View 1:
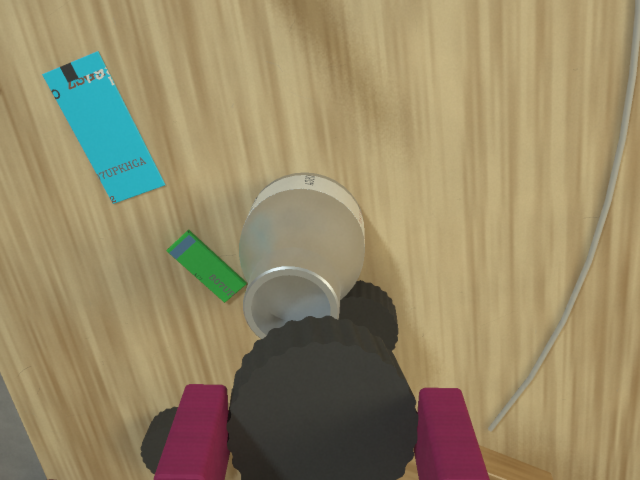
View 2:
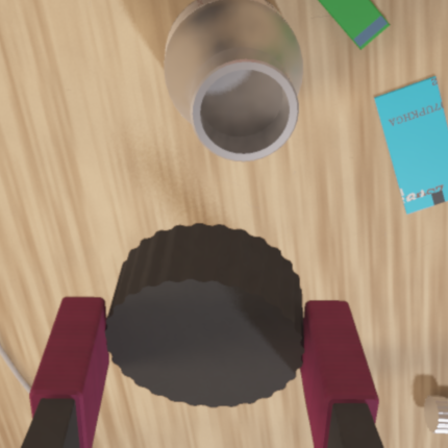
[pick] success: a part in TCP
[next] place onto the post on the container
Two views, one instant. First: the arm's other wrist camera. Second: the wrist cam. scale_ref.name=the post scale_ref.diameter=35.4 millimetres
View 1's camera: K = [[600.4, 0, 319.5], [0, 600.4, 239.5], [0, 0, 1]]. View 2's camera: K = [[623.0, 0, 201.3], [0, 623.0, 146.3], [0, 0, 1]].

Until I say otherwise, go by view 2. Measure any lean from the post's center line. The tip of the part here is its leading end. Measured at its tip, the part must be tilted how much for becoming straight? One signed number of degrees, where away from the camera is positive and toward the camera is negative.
+11°

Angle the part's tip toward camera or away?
away

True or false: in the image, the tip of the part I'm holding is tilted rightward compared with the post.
True

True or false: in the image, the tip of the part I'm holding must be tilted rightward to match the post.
False

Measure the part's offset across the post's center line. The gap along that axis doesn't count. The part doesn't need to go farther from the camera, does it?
No, it doesn't.

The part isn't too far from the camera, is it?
Yes, it is.

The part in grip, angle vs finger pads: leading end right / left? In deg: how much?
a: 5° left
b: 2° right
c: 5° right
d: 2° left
c
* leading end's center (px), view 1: (318, 397)
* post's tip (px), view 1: (290, 310)
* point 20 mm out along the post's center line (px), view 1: (284, 342)
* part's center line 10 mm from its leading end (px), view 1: (321, 418)
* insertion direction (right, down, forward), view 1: [0.05, -0.42, 0.91]
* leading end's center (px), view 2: (209, 291)
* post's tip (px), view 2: (244, 112)
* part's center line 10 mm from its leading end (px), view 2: (205, 326)
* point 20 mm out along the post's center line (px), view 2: (251, 136)
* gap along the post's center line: 69.6 mm
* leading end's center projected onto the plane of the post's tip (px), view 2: (201, 165)
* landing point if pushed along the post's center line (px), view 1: (329, 266)

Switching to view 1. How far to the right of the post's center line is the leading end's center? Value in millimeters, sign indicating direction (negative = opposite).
11.6

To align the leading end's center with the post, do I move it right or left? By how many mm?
11.6 mm left
